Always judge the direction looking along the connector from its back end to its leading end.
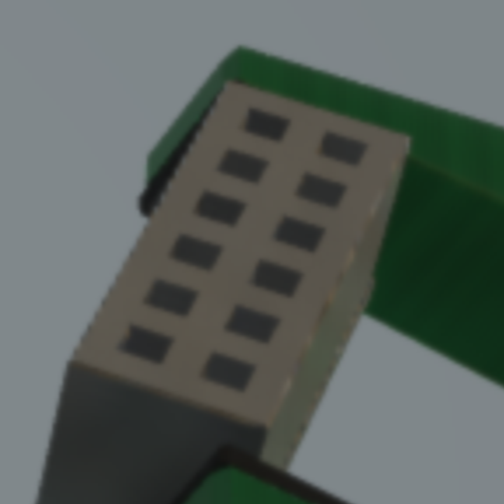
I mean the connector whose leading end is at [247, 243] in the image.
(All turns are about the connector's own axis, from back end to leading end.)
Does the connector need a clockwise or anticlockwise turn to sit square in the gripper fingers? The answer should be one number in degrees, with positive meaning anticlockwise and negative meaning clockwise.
-16
